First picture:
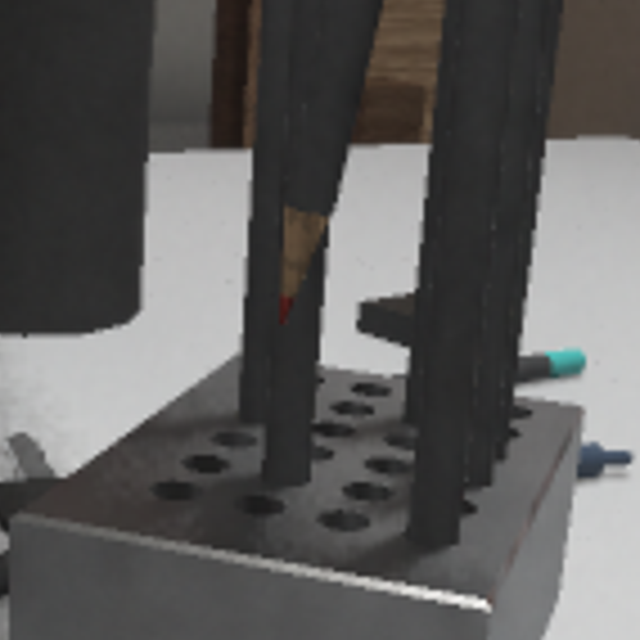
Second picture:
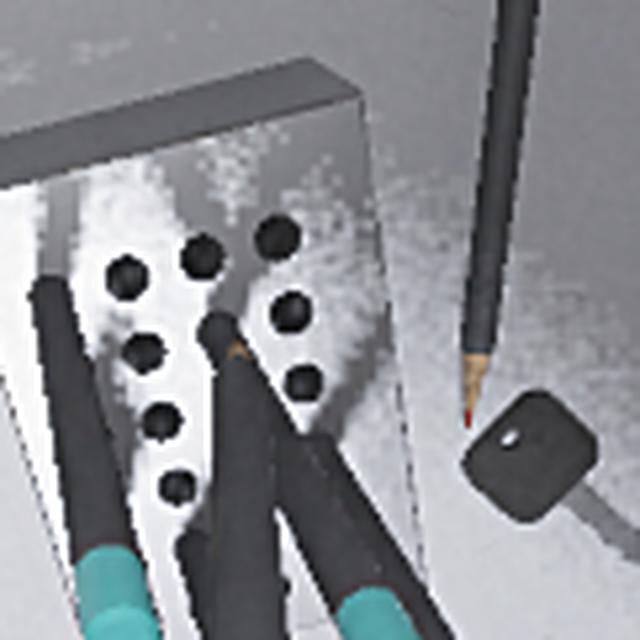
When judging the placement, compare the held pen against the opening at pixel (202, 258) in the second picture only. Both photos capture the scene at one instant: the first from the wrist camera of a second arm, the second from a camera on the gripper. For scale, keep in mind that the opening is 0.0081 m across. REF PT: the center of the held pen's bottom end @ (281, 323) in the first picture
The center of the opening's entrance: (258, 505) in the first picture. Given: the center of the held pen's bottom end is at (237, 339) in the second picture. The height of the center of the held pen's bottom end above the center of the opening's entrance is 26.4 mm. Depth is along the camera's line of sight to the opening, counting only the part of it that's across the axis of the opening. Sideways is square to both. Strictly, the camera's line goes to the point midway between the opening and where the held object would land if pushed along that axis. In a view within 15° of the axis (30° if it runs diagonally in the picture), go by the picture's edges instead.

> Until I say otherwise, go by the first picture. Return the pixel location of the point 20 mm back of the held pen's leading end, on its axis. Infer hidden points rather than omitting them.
(312, 188)
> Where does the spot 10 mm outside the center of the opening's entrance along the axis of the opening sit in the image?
(263, 441)
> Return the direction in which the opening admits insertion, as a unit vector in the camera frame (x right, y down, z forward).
[-0.07, 0.93, 0.36]
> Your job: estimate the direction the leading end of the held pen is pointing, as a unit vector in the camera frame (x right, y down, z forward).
[-0.21, 0.88, 0.42]
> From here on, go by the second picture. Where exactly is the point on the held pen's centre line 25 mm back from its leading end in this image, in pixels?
(239, 400)
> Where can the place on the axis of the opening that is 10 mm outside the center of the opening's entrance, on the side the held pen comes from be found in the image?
(212, 275)
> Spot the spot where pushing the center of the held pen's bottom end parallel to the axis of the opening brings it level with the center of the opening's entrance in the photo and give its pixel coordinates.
(209, 290)
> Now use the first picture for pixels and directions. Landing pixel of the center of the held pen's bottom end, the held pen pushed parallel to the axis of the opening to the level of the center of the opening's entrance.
(270, 493)
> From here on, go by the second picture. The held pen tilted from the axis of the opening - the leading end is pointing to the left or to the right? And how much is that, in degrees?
8° right
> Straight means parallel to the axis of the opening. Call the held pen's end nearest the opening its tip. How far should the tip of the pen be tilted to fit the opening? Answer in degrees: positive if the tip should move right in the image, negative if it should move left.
-8°
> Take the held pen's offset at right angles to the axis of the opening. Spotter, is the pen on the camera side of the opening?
No
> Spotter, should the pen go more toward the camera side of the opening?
Yes
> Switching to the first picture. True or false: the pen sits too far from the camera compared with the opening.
True
